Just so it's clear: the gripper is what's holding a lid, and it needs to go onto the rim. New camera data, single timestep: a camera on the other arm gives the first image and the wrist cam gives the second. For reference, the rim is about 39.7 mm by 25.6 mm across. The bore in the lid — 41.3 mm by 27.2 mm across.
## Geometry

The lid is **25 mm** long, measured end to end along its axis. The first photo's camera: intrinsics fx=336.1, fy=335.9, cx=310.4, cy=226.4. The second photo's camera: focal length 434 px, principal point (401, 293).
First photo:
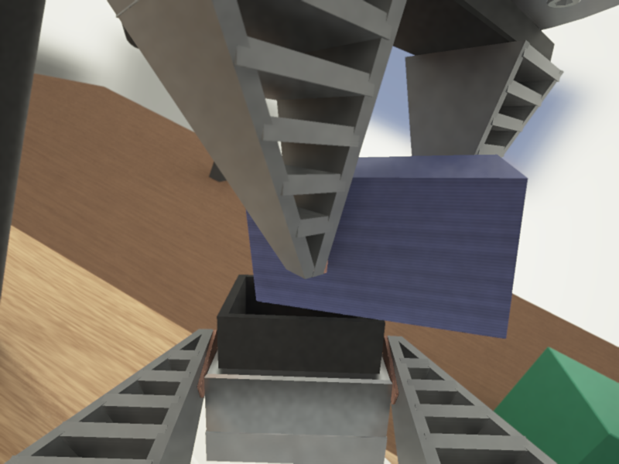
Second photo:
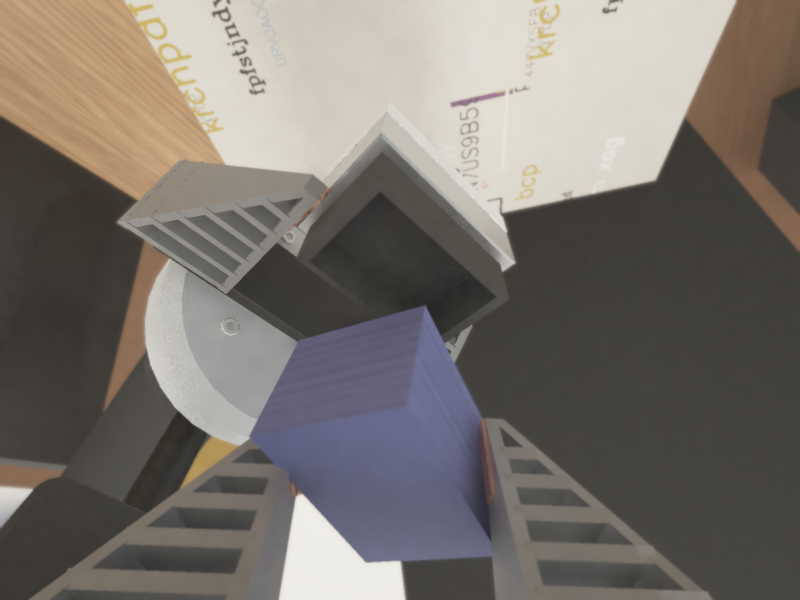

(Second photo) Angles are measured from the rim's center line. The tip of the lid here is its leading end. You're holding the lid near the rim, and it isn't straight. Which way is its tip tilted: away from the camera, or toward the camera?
away

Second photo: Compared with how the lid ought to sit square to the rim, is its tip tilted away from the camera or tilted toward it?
Away from the camera

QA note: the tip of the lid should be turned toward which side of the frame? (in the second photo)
Left

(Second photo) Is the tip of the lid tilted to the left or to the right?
The tip is tilted to the right.

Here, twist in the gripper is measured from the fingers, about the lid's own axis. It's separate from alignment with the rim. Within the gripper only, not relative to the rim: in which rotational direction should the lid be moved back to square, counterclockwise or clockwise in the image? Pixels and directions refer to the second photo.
Clockwise

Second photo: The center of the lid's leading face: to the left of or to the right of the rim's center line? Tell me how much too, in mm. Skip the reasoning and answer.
right, 1.1 mm

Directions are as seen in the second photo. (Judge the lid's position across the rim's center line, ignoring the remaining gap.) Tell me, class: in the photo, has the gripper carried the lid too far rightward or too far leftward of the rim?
It has carried it too far rightward.

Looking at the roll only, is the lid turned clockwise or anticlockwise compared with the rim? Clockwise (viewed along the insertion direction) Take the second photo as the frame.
clockwise

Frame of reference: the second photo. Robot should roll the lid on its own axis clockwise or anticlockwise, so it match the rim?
anticlockwise

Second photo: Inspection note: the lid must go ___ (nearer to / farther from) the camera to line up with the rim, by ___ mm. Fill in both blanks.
Nearer to, 23.5 mm

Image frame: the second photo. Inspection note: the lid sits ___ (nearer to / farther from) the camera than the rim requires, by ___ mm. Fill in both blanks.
Farther from, 23.5 mm
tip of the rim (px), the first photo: (302, 295)
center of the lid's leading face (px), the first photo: (379, 281)
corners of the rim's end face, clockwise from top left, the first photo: (238, 274), (367, 279), (385, 322), (216, 316)
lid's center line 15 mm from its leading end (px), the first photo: (379, 214)
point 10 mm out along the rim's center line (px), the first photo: (303, 260)
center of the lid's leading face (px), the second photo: (402, 395)
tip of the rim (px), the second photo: (404, 279)
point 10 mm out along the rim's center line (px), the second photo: (402, 308)
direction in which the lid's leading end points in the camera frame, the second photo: [0.15, -0.57, 0.81]
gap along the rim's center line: 12.1 mm
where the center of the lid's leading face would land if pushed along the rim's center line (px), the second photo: (404, 356)
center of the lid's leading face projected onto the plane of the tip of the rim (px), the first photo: (374, 331)

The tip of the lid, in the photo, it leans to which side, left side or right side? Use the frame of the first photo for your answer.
right

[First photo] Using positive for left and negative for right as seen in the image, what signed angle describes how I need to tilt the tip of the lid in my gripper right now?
5.4°

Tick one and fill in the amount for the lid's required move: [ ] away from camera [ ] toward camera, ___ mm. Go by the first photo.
Away from camera, 14.9 mm

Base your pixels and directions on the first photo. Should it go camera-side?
No.
